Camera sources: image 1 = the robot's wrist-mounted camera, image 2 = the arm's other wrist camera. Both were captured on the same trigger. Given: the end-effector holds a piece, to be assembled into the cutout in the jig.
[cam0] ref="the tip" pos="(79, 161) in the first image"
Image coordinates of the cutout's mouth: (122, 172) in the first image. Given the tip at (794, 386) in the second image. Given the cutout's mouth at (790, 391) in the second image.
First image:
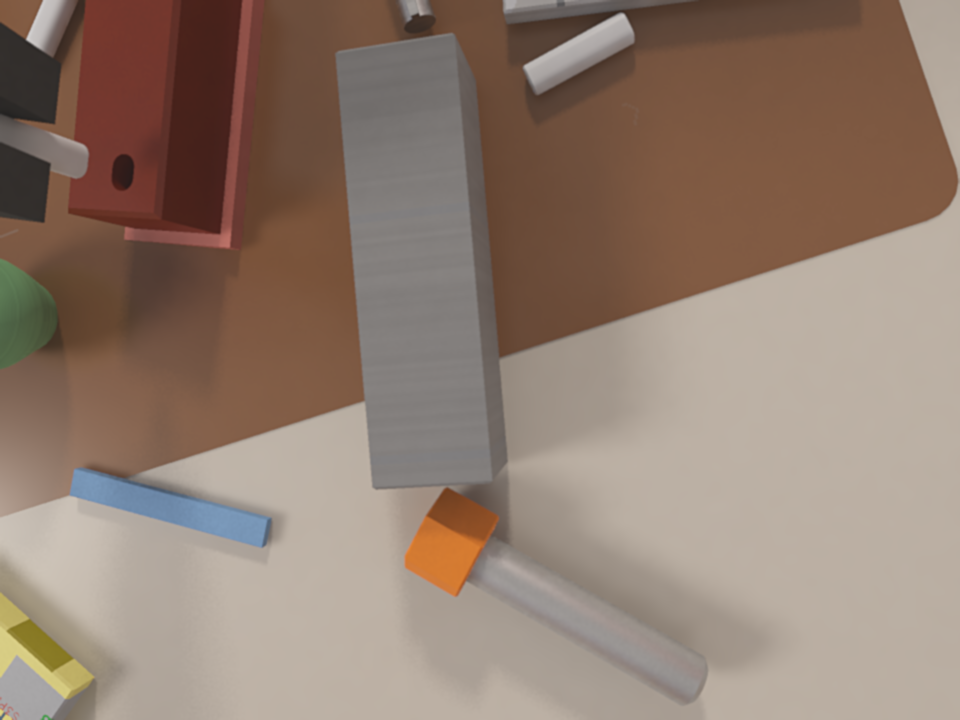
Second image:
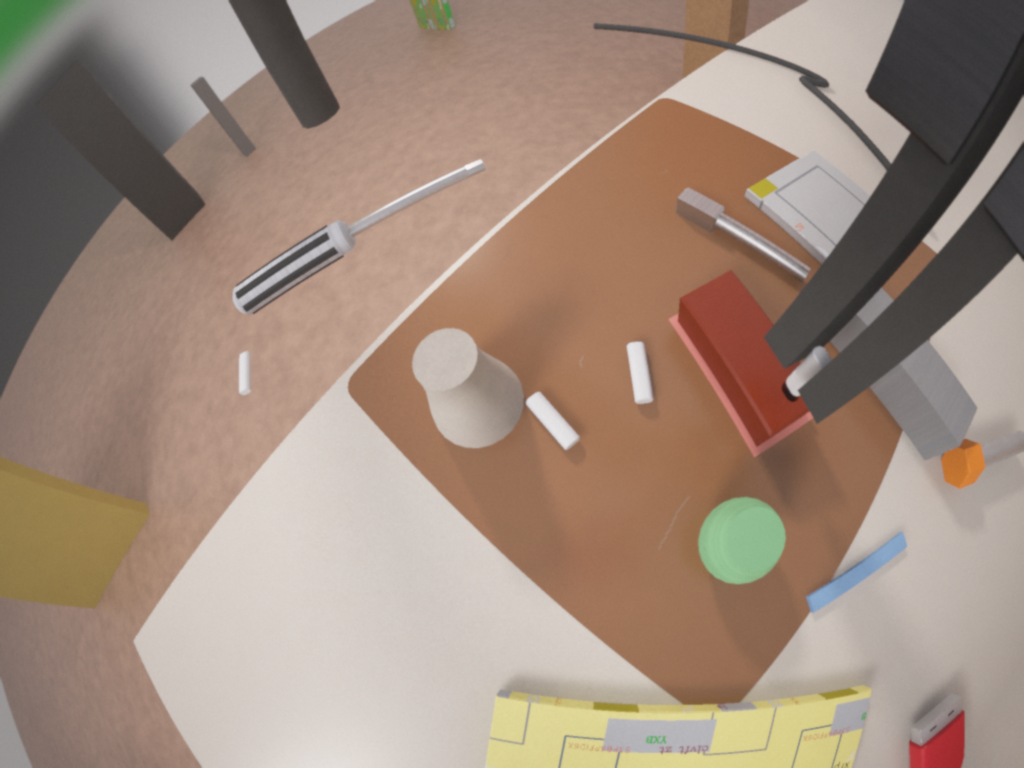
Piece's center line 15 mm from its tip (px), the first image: (16, 140)
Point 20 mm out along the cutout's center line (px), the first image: (42, 146)
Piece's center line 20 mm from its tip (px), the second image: (817, 362)
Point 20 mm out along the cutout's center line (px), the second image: (809, 371)
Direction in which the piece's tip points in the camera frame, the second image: [0.26, 0.34, 0.90]
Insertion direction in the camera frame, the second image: [0.31, 0.31, 0.90]
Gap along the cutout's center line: 9 mm
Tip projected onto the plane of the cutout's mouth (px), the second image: (786, 394)
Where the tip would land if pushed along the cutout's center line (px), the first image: (114, 172)

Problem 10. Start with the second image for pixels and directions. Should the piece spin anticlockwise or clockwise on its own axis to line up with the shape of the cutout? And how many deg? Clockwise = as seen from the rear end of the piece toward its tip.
Anticlockwise, 1°

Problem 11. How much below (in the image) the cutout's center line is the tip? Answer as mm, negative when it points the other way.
1

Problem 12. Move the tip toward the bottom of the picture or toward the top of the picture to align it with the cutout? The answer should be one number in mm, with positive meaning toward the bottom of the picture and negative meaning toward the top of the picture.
-1

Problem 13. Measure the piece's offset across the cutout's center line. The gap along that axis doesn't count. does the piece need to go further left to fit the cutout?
no

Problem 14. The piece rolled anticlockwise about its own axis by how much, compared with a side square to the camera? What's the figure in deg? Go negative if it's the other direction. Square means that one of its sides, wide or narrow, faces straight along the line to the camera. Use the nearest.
-11

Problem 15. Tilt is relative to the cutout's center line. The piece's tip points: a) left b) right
a

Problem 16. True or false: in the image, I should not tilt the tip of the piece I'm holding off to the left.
True

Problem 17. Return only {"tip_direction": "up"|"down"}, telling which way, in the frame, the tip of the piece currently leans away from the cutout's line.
{"tip_direction": "down"}

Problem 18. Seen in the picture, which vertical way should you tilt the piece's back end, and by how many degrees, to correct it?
Down, 2°

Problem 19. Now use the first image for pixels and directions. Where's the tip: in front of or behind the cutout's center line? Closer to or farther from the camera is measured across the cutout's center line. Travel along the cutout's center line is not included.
Behind

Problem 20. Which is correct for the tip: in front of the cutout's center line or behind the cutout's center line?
Behind

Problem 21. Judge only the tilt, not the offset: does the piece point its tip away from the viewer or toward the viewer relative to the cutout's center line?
Away

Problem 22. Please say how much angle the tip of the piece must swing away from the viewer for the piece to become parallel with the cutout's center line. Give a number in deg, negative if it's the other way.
-3
